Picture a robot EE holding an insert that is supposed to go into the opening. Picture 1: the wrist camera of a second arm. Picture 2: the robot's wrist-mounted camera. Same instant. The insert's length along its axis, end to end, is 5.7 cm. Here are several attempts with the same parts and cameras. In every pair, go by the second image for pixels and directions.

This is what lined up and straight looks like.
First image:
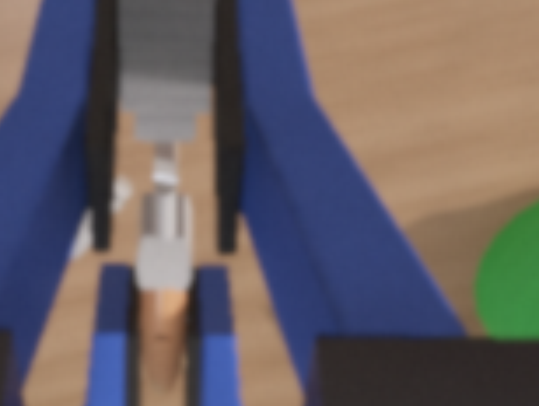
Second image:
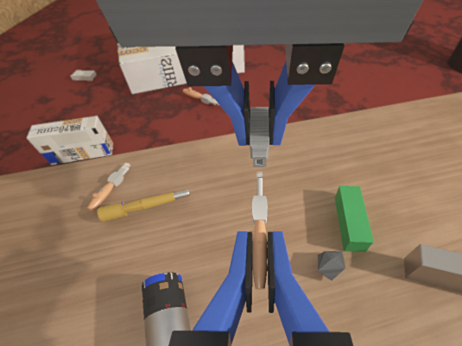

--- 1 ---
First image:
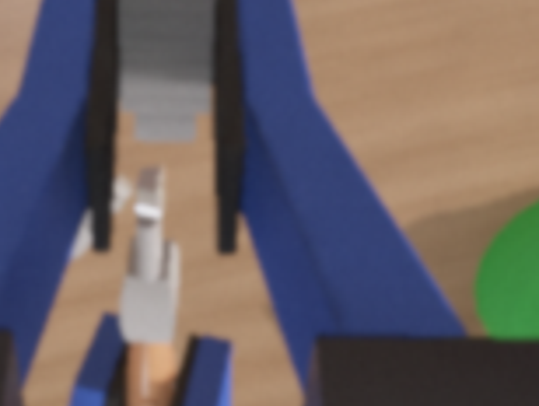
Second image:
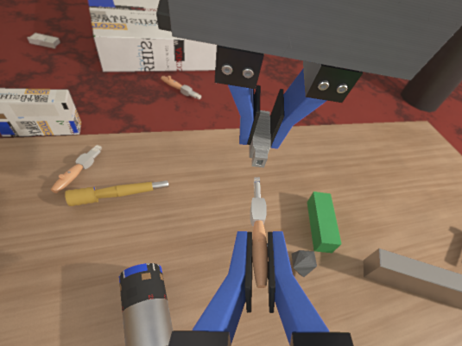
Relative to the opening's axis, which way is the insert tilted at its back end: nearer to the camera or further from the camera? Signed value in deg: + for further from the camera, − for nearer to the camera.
-8.6
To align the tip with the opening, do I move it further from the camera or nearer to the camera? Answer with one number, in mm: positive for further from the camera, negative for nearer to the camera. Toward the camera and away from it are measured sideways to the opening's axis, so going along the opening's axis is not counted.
1.6
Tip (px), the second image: (256, 179)
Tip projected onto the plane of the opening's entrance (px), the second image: (256, 160)
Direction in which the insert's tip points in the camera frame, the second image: [-0.03, -0.83, 0.55]

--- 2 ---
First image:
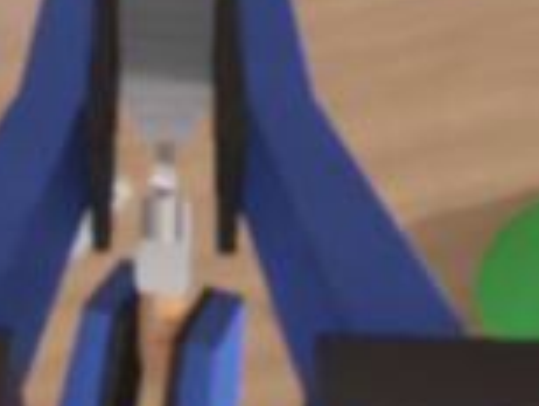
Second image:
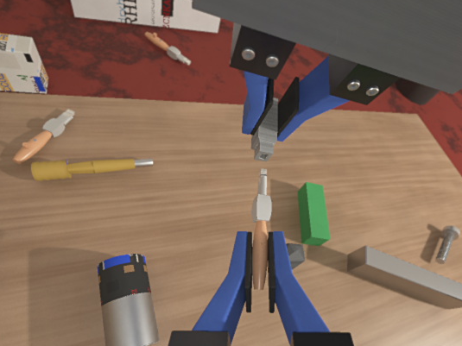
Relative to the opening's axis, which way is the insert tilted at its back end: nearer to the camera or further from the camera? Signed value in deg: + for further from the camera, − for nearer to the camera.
0.0
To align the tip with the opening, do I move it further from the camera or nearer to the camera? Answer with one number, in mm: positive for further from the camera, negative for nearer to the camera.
0.1
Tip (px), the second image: (262, 170)
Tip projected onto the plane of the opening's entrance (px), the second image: (263, 156)
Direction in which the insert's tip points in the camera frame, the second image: [0.04, -0.95, 0.32]

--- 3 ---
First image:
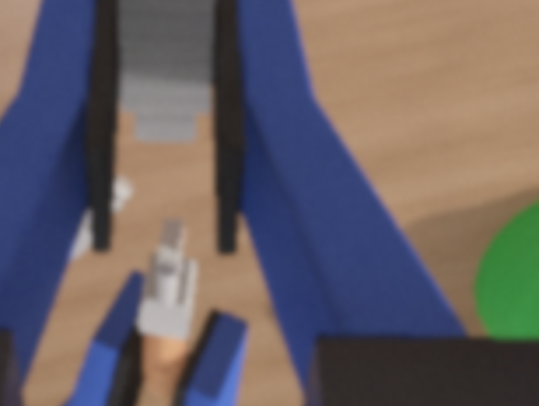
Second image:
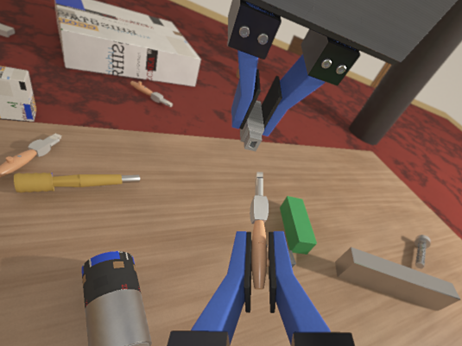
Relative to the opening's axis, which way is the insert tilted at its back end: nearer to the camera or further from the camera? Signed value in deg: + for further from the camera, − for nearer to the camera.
7.3
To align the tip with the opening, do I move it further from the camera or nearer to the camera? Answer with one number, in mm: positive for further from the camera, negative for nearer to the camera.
1.3
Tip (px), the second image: (258, 174)
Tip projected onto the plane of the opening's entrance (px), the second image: (255, 142)
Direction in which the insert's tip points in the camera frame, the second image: [0.01, -0.91, 0.42]
